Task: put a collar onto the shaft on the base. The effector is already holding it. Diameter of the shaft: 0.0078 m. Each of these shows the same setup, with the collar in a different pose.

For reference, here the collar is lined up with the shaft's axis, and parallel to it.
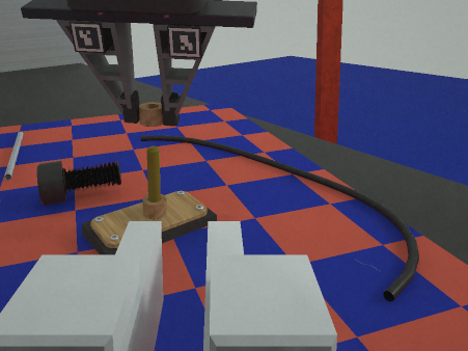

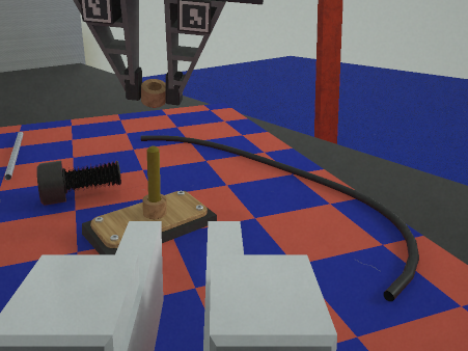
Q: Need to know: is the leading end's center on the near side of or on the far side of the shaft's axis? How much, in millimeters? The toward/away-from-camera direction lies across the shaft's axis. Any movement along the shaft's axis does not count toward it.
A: far side, 4.6 mm

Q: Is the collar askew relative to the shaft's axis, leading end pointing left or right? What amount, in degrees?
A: left, 3.8°

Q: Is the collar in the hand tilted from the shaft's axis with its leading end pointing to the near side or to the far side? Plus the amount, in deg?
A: far side, 20.0°
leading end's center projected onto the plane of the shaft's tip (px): [154, 144]
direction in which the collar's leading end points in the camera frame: [-0.13, 0.77, 0.62]

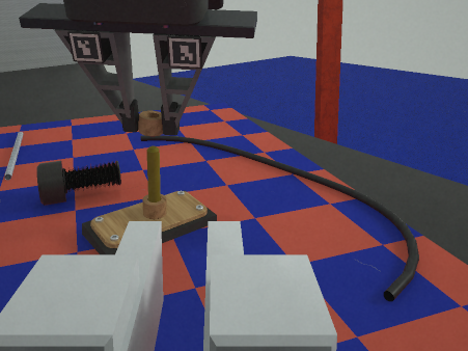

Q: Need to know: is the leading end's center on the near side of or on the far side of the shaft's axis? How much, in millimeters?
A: near side, 3.6 mm

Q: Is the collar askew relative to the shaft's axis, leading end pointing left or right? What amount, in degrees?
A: left, 4.8°

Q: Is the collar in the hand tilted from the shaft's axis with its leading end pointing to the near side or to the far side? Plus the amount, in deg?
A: far side, 1.6°
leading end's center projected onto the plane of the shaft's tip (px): [151, 149]
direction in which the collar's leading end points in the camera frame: [-0.11, 0.93, 0.35]

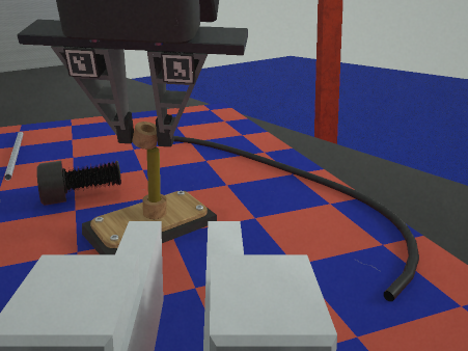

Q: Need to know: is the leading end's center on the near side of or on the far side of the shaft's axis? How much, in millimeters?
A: far side, 2.2 mm

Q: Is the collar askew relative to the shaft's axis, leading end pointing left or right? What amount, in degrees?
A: left, 11.4°

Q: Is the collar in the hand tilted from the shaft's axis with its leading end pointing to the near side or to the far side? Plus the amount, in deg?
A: far side, 11.1°
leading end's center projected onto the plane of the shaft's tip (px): [144, 146]
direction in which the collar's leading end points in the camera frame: [-0.24, 0.85, 0.47]

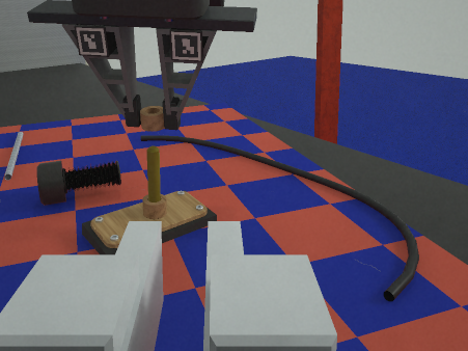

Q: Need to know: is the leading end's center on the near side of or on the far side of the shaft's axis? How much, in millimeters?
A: far side, 3.4 mm

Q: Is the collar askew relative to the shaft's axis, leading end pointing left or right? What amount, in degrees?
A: right, 3.0°

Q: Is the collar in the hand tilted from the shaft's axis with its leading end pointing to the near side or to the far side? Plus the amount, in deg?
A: far side, 4.6°
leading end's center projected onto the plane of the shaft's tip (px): [154, 145]
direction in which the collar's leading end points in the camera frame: [0.02, 0.91, 0.42]

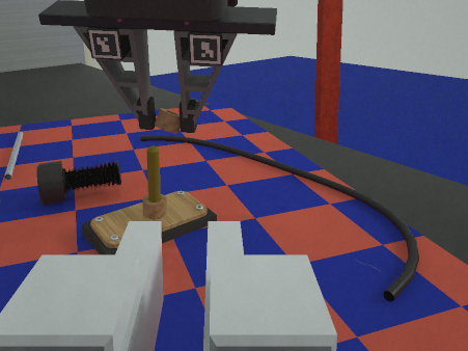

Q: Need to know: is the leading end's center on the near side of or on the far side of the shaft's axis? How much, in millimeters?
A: near side, 4.7 mm

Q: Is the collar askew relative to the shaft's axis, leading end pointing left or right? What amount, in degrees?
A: left, 20.7°

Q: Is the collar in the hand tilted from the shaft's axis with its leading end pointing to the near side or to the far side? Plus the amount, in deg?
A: near side, 11.9°
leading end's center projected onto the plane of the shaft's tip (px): [166, 149]
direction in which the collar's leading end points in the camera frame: [-0.34, 0.93, 0.08]

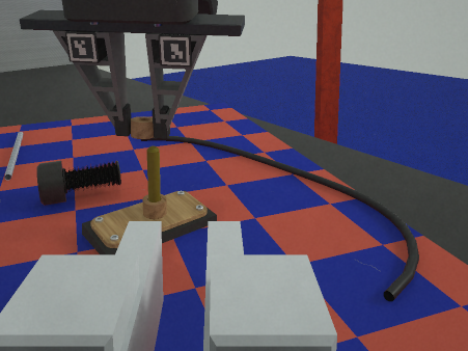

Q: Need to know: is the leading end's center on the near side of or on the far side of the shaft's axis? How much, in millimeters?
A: far side, 1.5 mm

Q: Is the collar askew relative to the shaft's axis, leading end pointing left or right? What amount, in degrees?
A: left, 2.0°

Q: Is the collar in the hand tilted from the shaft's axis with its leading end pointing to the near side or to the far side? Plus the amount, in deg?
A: near side, 6.3°
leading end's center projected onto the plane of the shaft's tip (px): [143, 146]
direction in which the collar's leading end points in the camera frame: [-0.04, 0.97, 0.23]

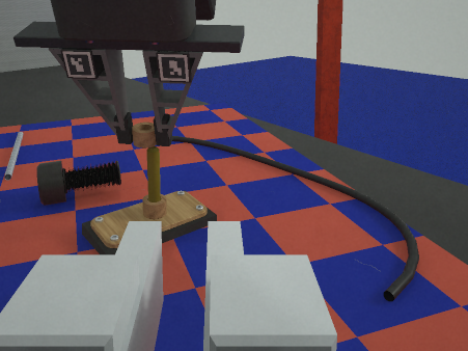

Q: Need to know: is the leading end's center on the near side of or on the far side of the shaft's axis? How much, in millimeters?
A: far side, 1.3 mm

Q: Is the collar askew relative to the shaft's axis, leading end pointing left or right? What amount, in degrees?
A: right, 1.2°

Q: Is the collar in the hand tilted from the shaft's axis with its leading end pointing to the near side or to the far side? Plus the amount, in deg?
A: far side, 4.5°
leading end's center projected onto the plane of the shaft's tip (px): [145, 146]
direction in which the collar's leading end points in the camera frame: [-0.01, 0.91, 0.41]
